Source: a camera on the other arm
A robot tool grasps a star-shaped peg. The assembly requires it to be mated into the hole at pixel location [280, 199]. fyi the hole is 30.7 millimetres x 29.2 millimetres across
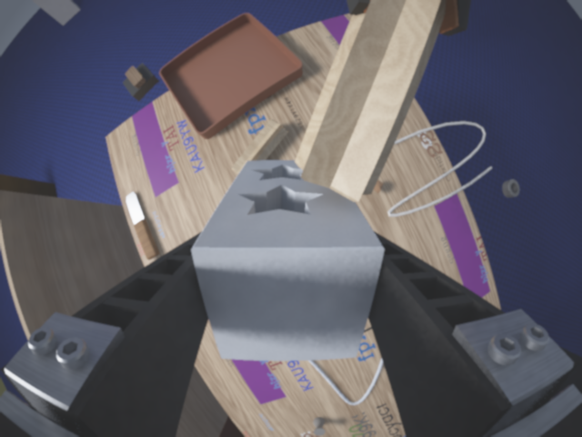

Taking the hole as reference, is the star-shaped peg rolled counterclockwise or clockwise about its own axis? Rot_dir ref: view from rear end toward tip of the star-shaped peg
clockwise
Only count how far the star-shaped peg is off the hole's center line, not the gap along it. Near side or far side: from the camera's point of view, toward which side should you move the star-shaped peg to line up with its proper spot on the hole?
Near side
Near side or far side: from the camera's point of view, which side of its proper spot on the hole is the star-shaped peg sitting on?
Far side
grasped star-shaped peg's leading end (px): (331, 183)
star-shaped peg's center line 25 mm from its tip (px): (359, 115)
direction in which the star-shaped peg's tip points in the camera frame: [-0.34, 0.84, 0.41]
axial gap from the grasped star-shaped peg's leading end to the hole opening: 5.1 mm
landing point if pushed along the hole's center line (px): (330, 196)
